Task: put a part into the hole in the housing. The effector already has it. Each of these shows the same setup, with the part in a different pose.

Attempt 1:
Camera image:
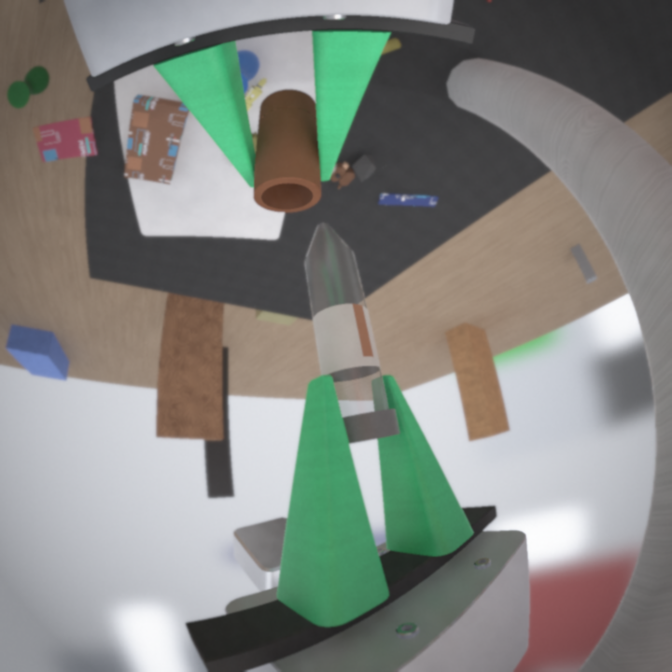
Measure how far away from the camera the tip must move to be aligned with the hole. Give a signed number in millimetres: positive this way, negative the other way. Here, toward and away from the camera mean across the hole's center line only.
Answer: -10.2
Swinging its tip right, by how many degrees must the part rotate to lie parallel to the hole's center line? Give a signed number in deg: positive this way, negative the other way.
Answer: 5
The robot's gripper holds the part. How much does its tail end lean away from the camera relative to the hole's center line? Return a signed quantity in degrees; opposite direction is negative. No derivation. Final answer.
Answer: -16
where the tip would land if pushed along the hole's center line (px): (322, 209)

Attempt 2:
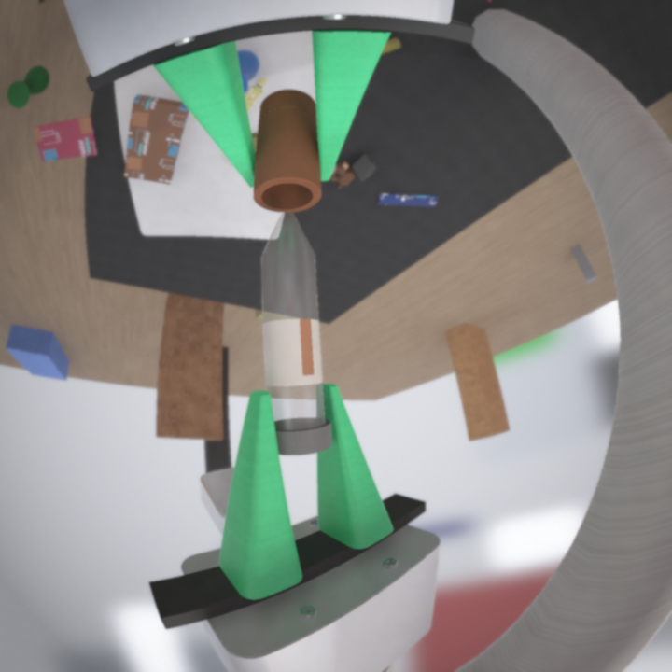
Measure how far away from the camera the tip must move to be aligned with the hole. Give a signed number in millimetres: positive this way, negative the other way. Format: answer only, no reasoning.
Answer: 0.0
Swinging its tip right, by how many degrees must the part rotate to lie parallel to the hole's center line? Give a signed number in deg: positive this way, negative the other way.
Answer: 0
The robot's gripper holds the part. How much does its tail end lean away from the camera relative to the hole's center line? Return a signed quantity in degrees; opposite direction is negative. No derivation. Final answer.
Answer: 0
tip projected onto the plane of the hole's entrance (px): (287, 197)

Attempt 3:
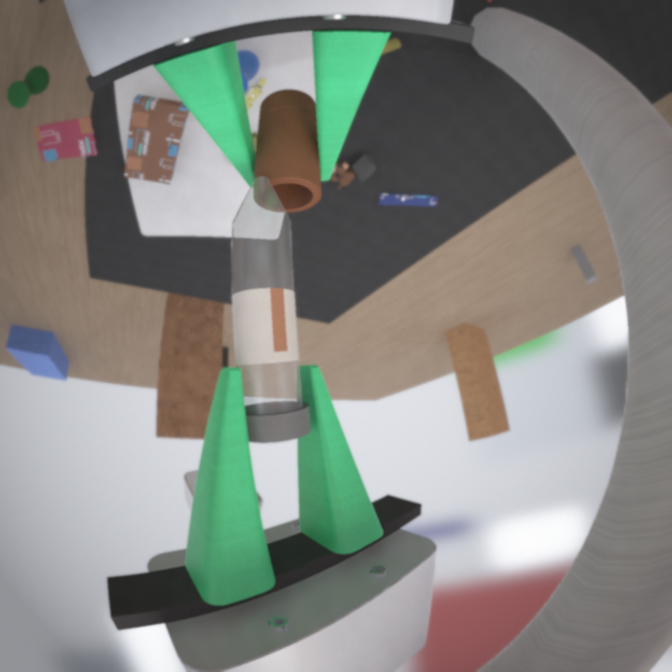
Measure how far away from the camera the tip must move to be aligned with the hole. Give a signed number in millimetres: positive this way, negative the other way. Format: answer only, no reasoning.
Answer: 11.5
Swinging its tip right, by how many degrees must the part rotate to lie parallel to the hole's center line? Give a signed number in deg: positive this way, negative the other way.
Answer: 1
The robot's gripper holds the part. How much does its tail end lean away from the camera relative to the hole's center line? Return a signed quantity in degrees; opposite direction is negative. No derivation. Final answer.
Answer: 2
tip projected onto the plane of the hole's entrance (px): (261, 179)

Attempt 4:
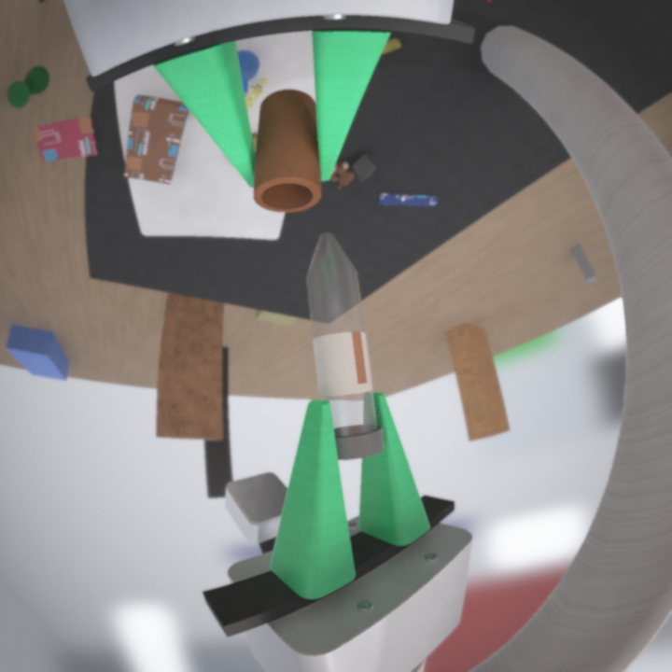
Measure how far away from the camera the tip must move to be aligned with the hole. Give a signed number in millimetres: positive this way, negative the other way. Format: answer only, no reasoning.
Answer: -8.9
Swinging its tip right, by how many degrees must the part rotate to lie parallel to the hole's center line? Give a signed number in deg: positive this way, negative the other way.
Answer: 3
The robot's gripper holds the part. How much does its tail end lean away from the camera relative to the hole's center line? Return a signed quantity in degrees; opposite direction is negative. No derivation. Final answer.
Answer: -4
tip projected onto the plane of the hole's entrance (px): (325, 207)

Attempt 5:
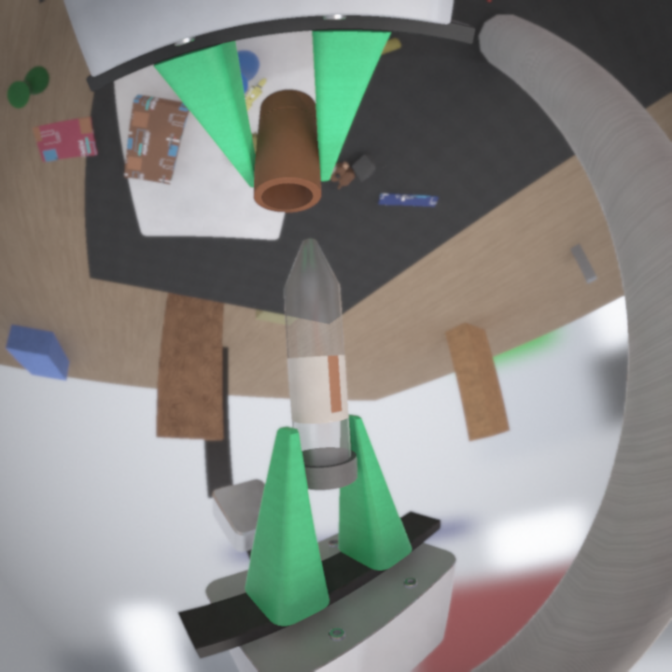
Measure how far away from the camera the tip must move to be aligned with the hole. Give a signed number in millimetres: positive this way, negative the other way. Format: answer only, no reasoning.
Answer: 1.3
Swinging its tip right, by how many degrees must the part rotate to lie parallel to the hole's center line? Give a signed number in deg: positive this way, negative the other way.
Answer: 0
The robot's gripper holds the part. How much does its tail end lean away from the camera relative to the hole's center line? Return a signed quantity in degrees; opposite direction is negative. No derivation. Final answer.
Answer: 0
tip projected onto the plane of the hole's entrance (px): (307, 194)

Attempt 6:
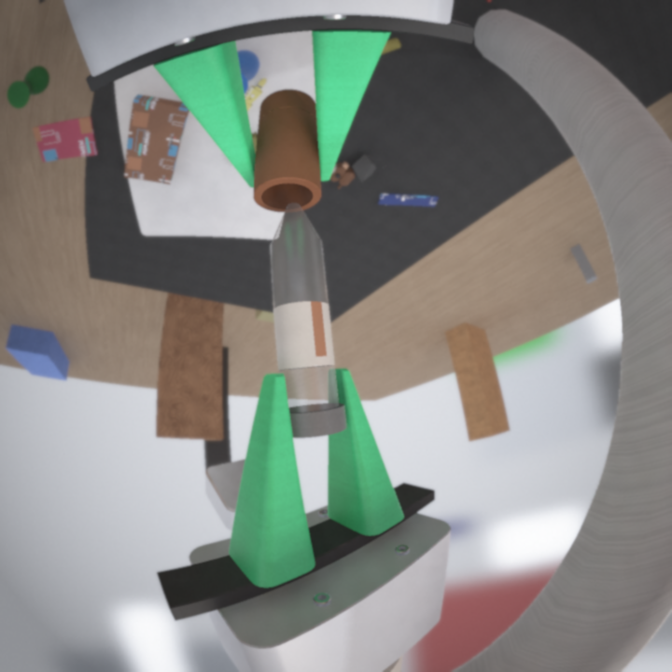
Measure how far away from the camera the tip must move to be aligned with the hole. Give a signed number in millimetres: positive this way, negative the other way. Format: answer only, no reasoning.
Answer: -2.2
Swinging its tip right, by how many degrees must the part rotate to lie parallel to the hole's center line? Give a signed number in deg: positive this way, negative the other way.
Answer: 2
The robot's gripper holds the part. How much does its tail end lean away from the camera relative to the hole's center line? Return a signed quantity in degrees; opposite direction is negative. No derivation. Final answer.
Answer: -2
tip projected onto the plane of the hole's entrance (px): (293, 200)

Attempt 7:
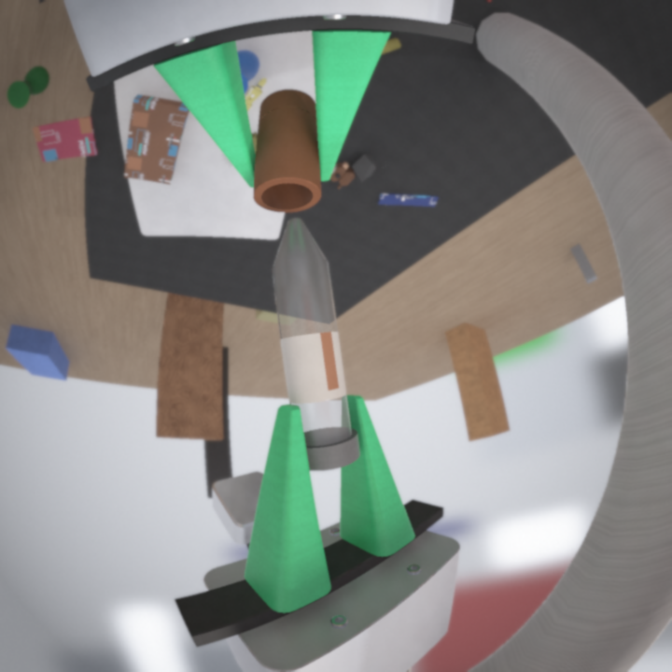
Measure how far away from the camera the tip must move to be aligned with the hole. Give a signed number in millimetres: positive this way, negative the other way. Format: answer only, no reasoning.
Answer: 4.1
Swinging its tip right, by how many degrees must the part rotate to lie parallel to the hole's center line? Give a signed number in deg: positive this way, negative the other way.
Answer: 4
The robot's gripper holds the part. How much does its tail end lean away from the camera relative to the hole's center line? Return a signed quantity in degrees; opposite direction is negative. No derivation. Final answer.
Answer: 2
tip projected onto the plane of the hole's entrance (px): (294, 190)

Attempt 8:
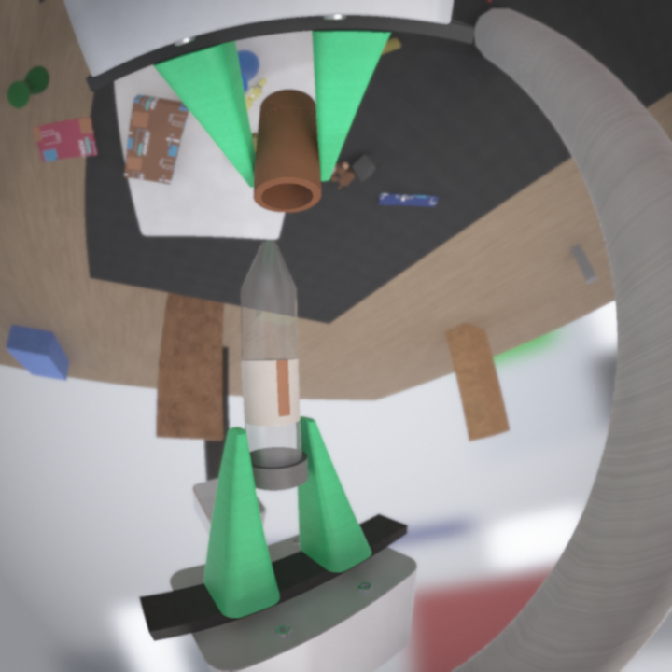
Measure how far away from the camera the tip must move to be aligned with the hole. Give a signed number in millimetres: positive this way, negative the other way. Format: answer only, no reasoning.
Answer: 1.4
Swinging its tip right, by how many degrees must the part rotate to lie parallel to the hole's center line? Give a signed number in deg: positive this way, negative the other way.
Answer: -2
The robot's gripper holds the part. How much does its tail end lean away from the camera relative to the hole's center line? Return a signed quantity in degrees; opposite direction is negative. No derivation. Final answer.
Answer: 2
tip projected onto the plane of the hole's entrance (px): (269, 195)
